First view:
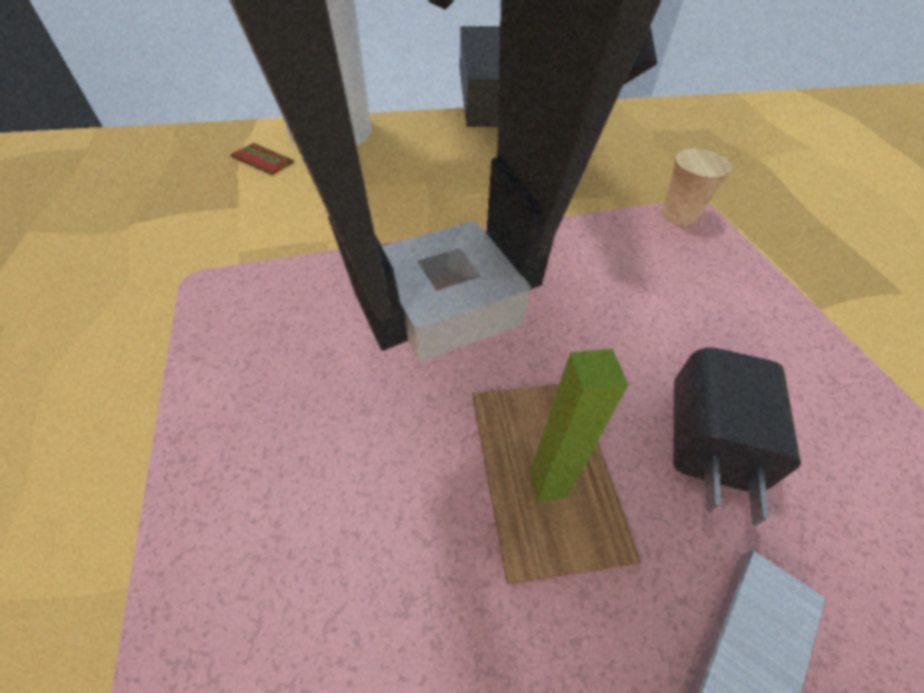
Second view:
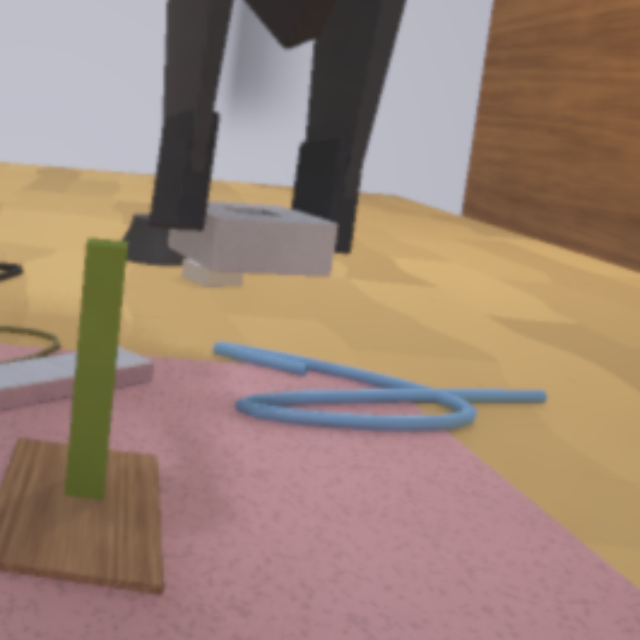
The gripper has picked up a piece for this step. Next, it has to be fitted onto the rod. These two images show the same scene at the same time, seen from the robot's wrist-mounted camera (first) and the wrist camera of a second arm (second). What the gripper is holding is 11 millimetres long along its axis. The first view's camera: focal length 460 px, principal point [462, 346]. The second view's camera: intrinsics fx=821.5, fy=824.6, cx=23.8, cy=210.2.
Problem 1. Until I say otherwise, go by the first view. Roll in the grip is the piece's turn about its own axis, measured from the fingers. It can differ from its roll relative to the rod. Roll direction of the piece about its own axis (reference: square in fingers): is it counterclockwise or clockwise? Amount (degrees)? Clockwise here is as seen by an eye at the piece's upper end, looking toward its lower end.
0.5° counterclockwise
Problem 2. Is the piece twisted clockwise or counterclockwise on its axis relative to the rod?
Counterclockwise
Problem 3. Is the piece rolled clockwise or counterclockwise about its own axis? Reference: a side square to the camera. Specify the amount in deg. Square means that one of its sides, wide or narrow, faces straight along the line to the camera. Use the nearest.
25.0° counterclockwise
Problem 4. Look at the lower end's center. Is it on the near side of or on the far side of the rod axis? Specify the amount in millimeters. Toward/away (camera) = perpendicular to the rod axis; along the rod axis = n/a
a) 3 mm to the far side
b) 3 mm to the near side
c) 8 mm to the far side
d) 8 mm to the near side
c
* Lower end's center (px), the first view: [448, 303]
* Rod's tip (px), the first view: [598, 368]
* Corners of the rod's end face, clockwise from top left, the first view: [569, 352], [612, 348], [628, 384], [583, 389]
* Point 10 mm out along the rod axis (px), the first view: [611, 337]
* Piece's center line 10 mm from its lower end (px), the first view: [448, 270]
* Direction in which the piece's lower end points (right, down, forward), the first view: [-0.02, 0.63, 0.77]
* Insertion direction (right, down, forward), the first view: [-0.03, 0.63, 0.78]
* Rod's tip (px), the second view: [107, 242]
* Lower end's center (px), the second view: [244, 260]
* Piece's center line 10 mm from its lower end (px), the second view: [250, 213]
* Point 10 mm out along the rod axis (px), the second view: [111, 201]
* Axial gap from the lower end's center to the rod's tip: 2 mm
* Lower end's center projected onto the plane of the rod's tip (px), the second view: [243, 272]
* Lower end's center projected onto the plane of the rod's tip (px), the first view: [448, 311]
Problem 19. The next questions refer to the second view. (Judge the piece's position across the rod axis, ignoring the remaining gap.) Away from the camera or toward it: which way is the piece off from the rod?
toward
